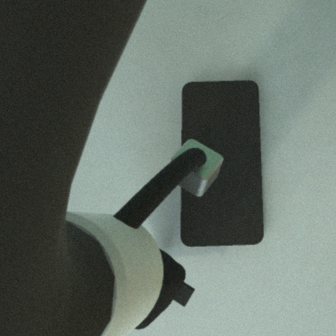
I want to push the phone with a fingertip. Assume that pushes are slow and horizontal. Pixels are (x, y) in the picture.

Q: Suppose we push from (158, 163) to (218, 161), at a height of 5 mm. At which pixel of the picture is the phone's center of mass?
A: (221, 160)

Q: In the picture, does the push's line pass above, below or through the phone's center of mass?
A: Through it

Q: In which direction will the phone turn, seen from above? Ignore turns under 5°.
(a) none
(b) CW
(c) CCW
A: a
